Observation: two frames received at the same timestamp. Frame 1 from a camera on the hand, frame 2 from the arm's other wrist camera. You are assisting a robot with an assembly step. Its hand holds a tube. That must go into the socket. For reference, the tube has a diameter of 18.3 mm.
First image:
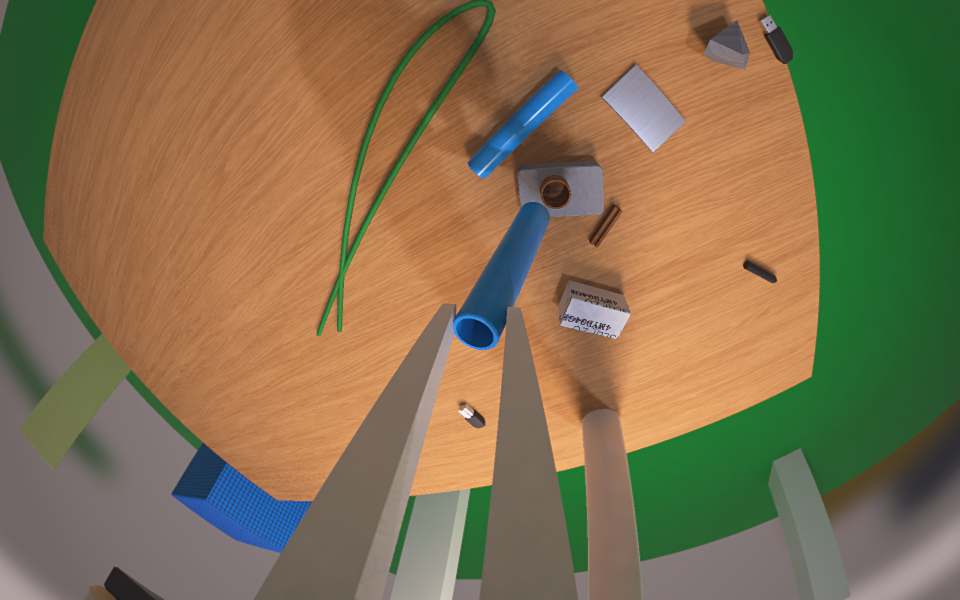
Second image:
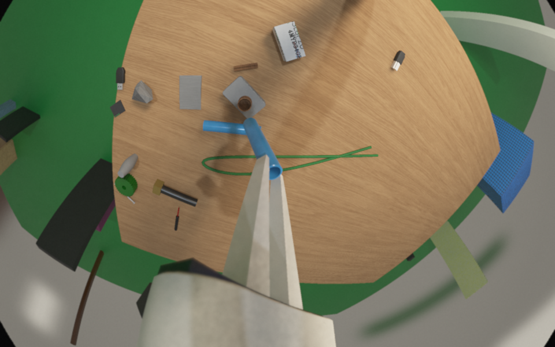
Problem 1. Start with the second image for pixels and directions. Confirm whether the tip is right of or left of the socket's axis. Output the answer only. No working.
right
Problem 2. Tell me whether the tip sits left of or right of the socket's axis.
right
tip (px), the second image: x=250, y=124
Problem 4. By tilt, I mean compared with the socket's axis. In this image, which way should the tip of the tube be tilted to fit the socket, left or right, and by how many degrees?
Right, 14 degrees
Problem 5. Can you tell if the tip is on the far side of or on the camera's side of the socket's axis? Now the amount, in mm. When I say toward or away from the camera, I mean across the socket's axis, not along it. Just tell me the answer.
12 mm to the far side
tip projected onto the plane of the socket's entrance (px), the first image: x=533, y=193
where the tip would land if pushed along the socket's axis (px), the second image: x=250, y=113
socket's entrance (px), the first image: x=556, y=194
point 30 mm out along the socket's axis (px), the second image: x=243, y=110
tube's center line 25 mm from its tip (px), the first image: x=523, y=237
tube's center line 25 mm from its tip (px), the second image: x=254, y=133
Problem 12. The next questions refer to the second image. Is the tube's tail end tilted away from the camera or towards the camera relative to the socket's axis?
away
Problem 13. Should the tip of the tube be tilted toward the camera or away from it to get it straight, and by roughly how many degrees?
Away from the camera, 5°
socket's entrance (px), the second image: x=244, y=104
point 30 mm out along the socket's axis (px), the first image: x=559, y=208
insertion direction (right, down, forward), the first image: [0.12, -0.55, 0.82]
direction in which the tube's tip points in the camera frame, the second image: [-0.33, -0.64, 0.69]
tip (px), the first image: x=534, y=216
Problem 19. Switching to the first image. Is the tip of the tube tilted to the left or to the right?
The tip is tilted to the right.
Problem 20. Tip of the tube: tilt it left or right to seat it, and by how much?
Left by 14°
